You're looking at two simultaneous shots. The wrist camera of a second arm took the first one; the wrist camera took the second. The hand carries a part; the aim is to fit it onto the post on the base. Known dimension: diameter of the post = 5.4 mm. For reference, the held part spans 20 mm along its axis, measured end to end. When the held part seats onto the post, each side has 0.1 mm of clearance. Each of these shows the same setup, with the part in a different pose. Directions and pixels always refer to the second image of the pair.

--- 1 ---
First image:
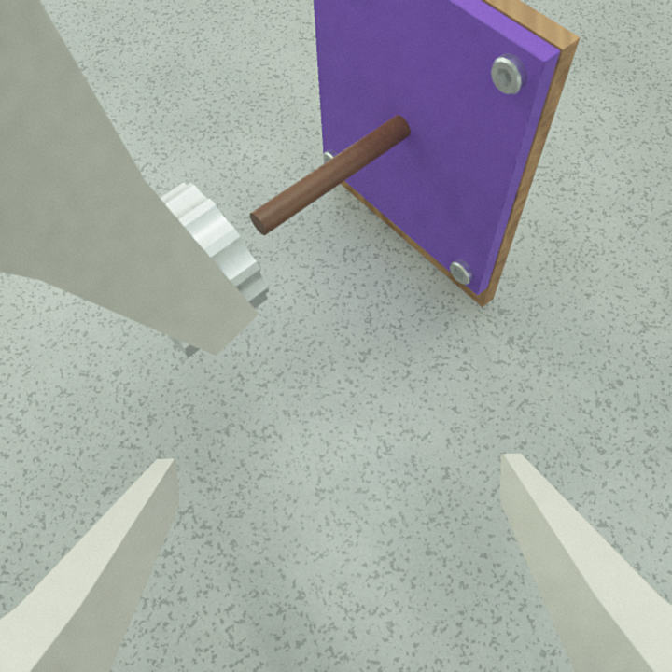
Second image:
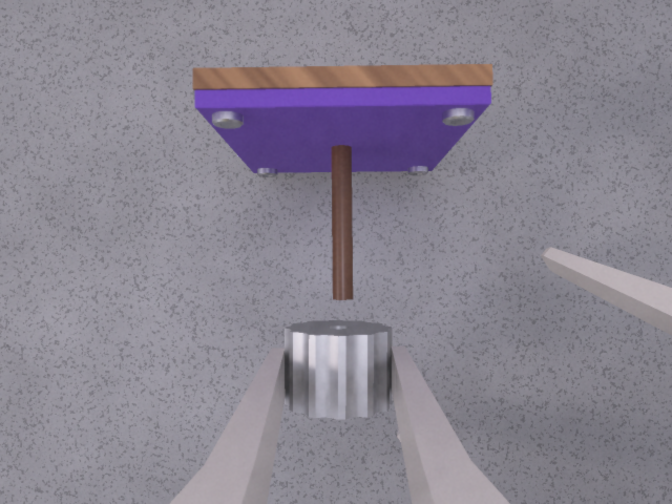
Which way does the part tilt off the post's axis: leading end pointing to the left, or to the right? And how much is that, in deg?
0.8 deg right
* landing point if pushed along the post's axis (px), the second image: [338, 299]
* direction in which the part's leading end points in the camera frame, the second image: [0.00, -1.00, -0.01]

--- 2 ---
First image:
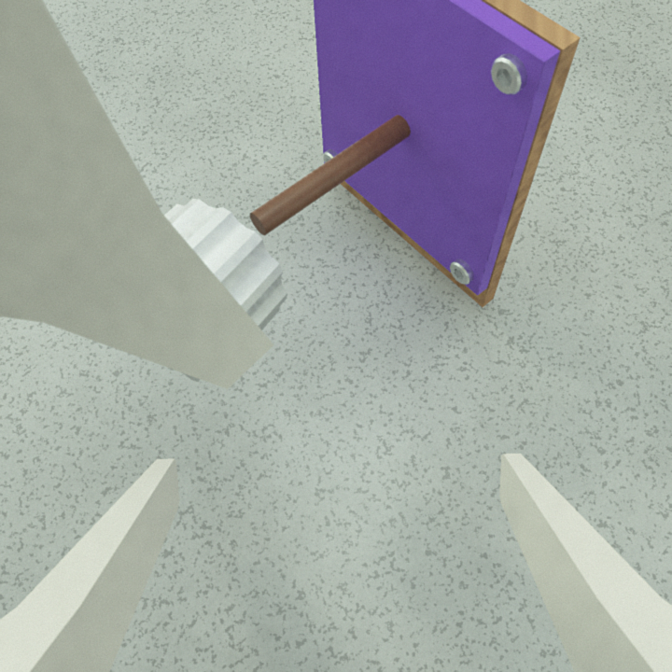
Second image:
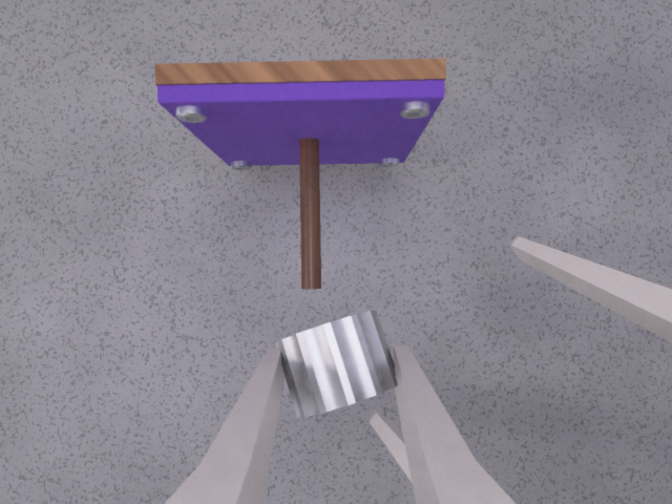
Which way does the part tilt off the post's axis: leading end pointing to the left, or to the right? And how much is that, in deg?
16.6 deg left
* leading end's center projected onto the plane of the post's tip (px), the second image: [325, 288]
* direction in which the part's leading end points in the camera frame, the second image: [-0.31, -0.93, 0.18]

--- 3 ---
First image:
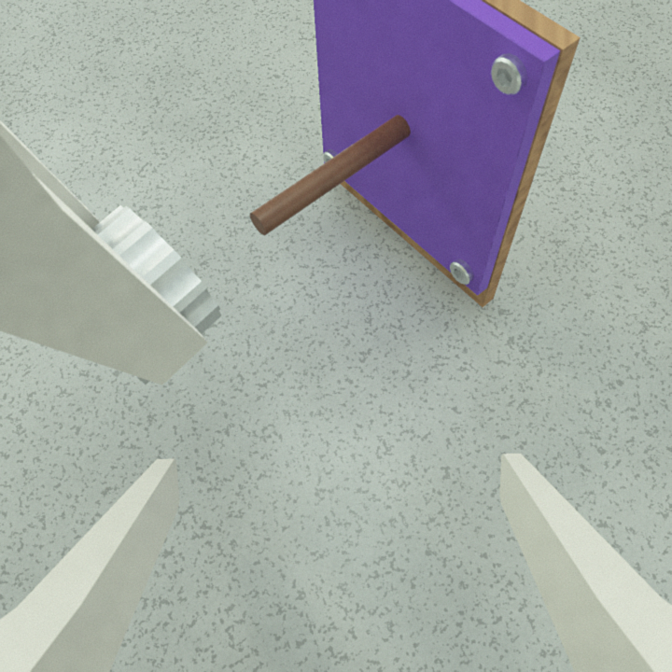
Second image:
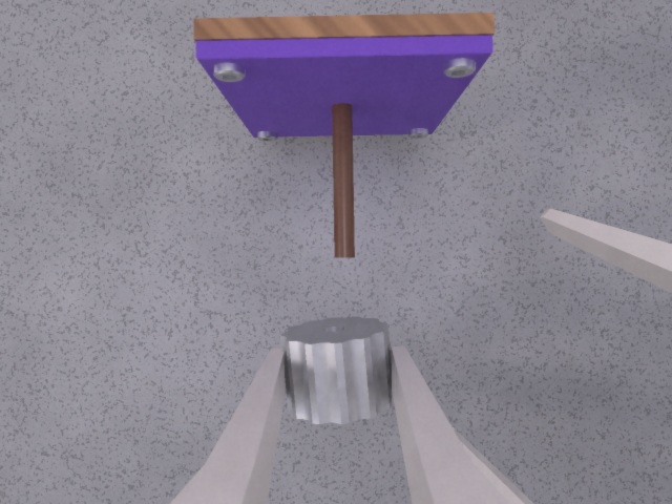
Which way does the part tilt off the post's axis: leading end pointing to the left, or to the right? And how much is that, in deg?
4.2 deg left
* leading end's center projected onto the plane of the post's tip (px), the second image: [333, 257]
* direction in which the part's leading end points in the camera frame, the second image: [-0.09, -0.99, -0.09]

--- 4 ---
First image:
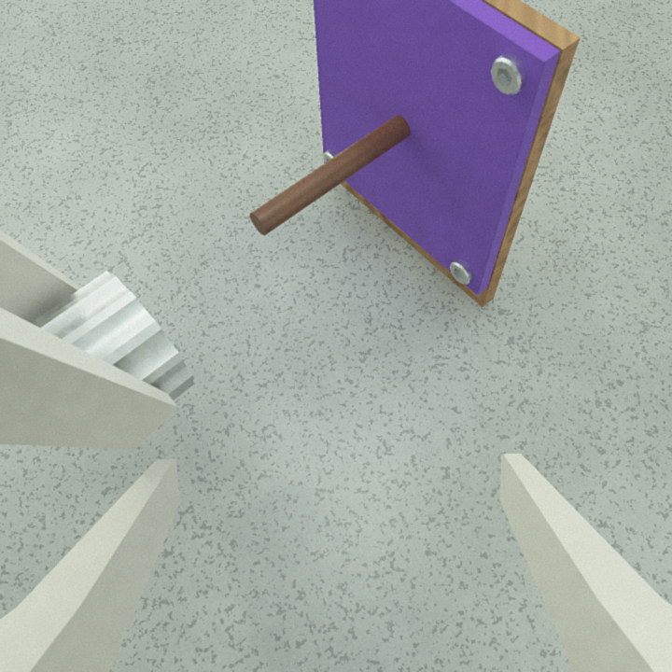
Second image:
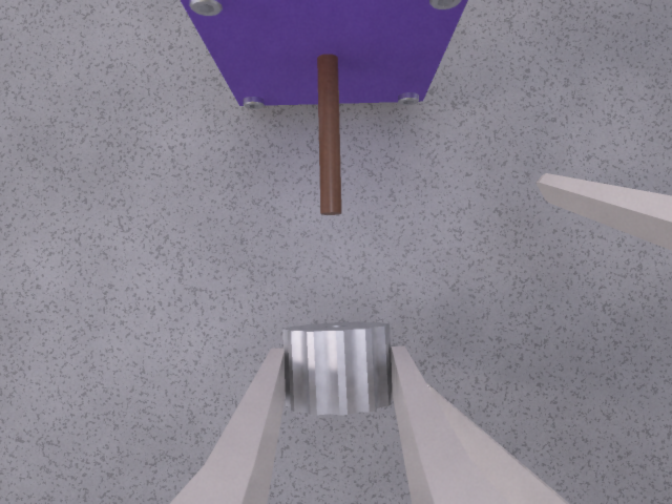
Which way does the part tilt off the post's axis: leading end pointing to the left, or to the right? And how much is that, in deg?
1.3 deg left
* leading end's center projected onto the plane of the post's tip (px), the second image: [333, 217]
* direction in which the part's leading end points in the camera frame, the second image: [-0.05, -1.00, 0.06]
